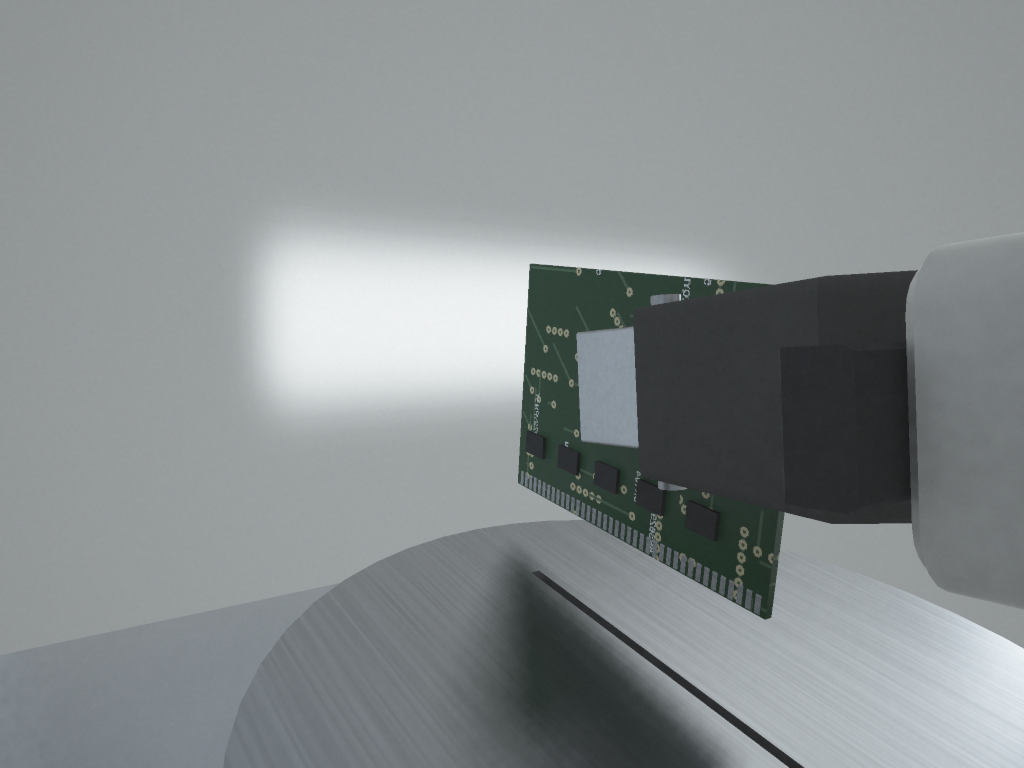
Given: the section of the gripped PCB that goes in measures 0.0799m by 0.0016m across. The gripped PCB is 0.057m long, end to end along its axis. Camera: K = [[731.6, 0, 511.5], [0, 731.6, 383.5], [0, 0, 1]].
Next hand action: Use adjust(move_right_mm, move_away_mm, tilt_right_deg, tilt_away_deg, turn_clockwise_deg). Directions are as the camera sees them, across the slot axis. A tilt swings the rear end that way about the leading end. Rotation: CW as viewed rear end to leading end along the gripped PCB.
adjust(13.3, -26.5, 4, -1, -3)

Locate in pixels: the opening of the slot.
[665, 669]

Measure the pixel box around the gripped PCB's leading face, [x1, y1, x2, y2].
[521, 484, 762, 616]

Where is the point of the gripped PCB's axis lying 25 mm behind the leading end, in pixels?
[627, 426]

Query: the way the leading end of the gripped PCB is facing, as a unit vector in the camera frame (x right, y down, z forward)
[-0.05, 0.98, 0.19]

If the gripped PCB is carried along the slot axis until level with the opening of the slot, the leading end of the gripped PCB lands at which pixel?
[610, 587]

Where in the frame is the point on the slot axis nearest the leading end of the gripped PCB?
[676, 609]

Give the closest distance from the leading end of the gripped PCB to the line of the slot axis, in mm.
29.6
